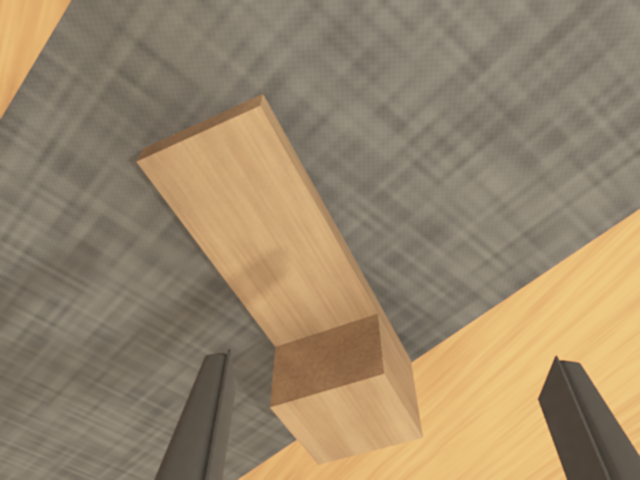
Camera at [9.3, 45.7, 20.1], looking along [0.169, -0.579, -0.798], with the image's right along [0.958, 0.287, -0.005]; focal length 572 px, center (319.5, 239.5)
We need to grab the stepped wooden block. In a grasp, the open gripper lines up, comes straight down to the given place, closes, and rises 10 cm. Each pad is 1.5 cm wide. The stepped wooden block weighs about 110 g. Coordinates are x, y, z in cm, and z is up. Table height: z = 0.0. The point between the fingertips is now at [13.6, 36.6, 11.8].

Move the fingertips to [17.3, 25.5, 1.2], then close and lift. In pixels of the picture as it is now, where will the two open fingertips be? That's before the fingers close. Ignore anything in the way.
[289, 358] and [429, 360]

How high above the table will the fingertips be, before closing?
1.2 cm

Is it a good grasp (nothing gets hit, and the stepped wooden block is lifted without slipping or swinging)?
No.
